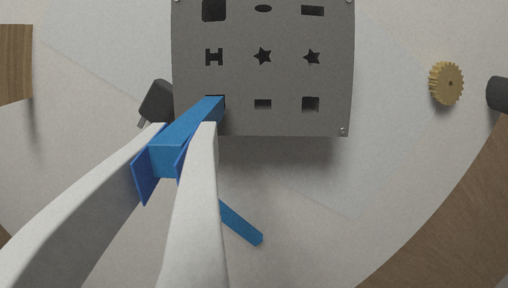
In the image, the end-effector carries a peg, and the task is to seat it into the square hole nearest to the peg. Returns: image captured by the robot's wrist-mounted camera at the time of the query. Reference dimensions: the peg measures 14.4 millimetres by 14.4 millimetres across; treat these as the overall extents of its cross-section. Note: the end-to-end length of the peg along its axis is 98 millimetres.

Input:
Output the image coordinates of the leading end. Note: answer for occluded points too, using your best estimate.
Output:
(214, 105)
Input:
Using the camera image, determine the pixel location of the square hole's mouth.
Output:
(215, 104)
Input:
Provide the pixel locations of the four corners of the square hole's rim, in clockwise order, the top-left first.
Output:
(205, 94), (224, 94), (225, 114), (205, 114)
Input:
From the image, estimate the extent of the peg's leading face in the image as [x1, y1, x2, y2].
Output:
[205, 96, 223, 114]
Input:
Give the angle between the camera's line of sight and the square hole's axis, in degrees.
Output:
15°
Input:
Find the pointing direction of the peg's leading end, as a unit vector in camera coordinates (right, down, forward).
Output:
[0.03, -0.37, 0.93]
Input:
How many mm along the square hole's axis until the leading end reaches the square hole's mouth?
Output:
Unclear when looking along the axis: about 0 to 18 mm. A look from the side would help.
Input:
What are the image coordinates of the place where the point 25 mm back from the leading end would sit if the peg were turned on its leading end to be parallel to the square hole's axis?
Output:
(207, 112)
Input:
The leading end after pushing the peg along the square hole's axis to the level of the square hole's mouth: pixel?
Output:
(216, 103)
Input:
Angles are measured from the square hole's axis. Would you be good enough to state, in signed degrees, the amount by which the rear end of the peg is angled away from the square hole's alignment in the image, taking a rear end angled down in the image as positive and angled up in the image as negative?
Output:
+2°
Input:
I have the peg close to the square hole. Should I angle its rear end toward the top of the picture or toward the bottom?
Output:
Top
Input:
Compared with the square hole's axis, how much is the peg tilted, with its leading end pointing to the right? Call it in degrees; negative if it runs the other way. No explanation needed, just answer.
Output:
0
